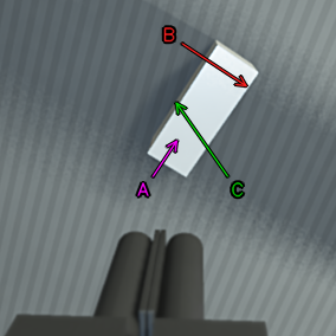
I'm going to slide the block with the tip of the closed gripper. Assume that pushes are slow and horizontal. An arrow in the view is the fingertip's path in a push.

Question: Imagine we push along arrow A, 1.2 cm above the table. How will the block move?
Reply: It slides along with almost no turn.
